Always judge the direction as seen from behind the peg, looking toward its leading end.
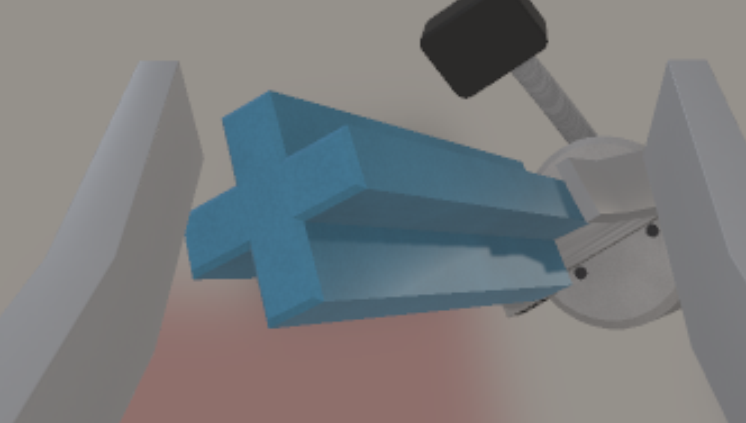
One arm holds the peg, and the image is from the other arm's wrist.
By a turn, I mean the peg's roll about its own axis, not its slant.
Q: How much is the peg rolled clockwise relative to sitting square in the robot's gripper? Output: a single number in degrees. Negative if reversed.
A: -5
